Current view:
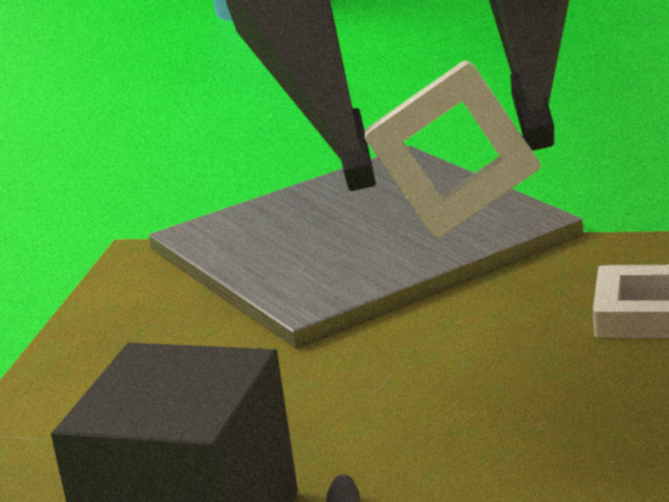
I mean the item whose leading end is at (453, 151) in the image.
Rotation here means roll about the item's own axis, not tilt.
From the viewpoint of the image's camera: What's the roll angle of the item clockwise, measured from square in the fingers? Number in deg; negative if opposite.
-22
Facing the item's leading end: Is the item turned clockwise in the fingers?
No
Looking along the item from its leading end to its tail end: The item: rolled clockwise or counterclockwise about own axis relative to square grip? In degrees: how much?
Counterclockwise, 22°
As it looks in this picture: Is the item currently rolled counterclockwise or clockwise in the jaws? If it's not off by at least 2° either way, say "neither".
Counterclockwise
